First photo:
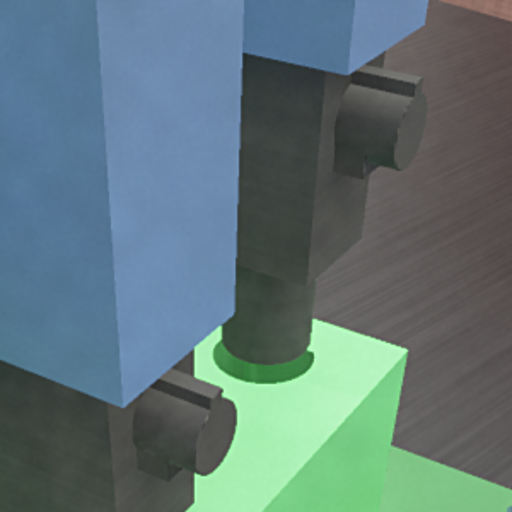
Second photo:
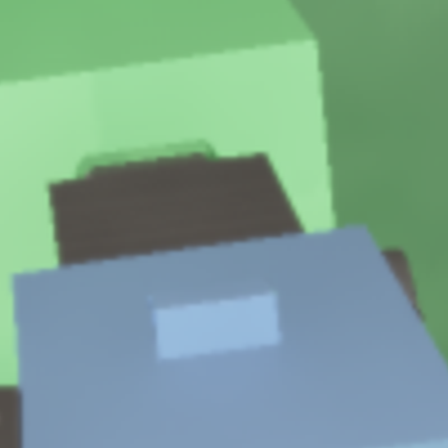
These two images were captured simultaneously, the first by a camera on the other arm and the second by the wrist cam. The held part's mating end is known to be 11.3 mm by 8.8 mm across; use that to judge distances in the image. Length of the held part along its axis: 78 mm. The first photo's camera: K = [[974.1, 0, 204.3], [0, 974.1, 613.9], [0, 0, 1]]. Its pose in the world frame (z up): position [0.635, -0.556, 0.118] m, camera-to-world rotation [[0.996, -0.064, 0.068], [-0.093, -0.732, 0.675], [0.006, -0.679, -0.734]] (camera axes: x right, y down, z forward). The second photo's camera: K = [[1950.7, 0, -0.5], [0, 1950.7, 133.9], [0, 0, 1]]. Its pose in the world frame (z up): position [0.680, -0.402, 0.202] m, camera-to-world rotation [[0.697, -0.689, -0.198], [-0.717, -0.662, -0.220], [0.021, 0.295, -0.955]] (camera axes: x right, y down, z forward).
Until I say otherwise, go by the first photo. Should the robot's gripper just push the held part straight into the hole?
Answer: Yes. It's lined up and straight, so slide it straight in.
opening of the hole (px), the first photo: [263, 354]
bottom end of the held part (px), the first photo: [265, 341]
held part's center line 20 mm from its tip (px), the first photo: [275, 179]
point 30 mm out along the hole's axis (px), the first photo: [278, 100]
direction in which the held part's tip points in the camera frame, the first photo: [-0.01, 0.68, 0.73]
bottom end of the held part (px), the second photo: [150, 194]
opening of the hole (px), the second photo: [149, 193]
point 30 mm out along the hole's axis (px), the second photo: [191, 337]
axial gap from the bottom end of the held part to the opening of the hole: 1.7 mm
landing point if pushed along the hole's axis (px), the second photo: [148, 188]
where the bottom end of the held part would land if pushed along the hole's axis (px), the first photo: [265, 353]
